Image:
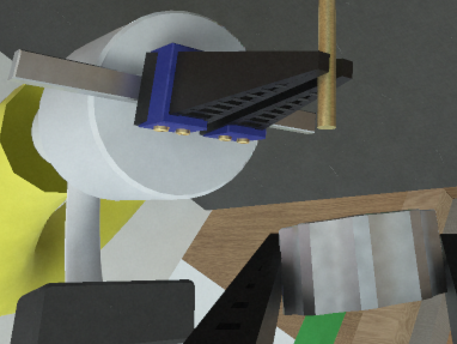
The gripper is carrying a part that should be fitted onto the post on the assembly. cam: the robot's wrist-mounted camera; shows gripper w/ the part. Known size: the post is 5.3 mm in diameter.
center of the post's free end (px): (326, 127)
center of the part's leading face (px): (358, 219)
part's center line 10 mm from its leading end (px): (363, 268)
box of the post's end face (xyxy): [317, 125, 336, 129]
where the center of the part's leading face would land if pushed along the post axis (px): (356, 103)
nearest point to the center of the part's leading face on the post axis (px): (326, 226)

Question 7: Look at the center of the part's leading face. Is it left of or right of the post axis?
right

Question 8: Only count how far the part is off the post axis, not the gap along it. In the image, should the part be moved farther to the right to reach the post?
No

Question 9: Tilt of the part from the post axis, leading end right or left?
left

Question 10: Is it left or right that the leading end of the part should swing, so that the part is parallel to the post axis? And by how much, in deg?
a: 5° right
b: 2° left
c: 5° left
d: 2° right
a

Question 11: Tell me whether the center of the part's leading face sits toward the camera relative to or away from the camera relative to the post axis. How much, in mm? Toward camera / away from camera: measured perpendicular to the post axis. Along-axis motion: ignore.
toward, 25.3 mm

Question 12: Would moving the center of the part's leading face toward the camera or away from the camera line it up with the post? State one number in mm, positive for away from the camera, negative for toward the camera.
25.3
